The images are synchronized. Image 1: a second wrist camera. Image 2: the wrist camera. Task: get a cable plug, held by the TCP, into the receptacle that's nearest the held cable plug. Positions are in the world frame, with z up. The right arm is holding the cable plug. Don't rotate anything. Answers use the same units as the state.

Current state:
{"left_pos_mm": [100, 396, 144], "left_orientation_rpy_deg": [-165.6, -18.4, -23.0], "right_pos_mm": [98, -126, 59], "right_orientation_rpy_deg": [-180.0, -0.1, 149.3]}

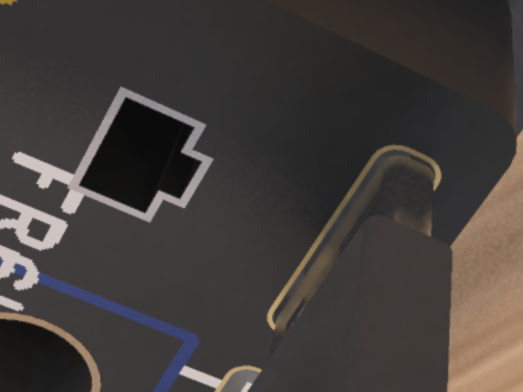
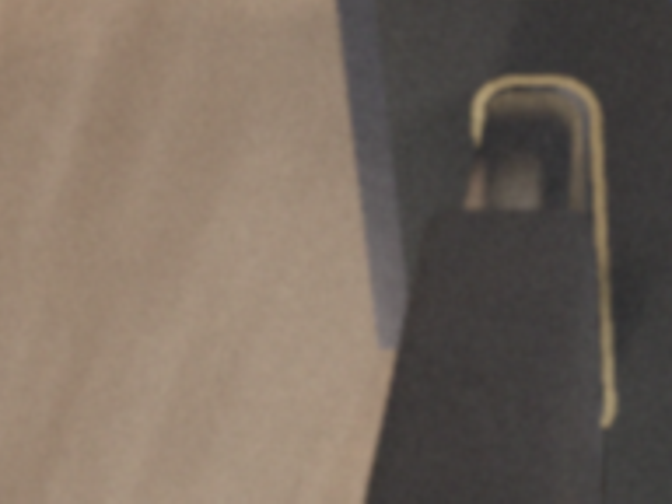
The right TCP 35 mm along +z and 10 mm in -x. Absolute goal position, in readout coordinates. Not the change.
[88, -126, 94]

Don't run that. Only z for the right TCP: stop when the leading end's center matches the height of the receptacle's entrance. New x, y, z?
[98, -126, 59]

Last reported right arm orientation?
[-180.0, -0.1, 149.3]
